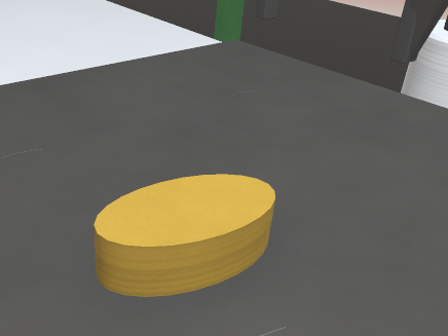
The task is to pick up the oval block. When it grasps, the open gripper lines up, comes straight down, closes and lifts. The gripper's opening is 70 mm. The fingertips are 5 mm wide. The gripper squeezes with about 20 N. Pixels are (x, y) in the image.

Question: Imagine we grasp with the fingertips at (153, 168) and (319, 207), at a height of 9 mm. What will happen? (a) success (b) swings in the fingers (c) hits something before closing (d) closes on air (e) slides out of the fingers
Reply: d
